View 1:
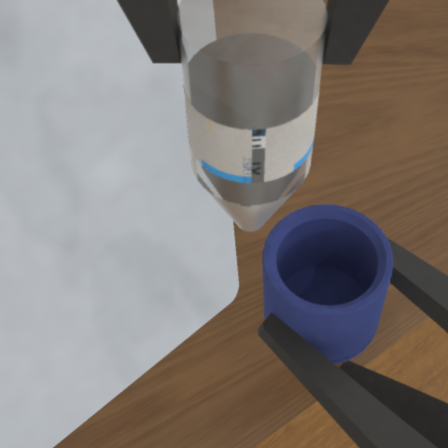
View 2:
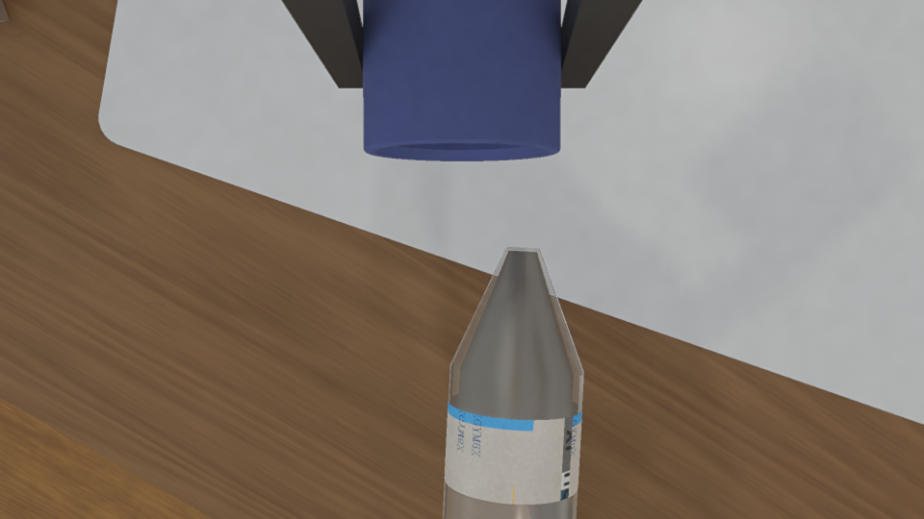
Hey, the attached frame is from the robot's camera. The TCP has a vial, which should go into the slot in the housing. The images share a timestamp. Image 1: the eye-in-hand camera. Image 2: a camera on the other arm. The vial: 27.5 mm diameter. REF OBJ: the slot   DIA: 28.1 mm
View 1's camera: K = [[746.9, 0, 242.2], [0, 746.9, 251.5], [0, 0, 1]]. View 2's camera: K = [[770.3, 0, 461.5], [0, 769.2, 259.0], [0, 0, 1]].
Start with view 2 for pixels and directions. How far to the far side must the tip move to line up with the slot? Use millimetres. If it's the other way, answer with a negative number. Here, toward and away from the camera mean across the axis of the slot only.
-17.1
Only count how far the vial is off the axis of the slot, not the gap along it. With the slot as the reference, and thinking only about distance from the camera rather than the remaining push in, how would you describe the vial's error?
Further from the camera than the target
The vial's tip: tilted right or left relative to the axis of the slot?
Right
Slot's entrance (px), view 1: (327, 256)
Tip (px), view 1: (250, 220)
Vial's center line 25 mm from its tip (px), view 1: (250, 156)
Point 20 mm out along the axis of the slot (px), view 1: (332, 215)
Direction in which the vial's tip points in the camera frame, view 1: [0.00, 0.55, 0.83]
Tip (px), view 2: (522, 247)
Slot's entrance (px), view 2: (461, 152)
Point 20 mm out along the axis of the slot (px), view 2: (461, 262)
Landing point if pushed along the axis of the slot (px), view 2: (523, 161)
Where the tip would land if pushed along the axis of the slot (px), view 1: (252, 256)
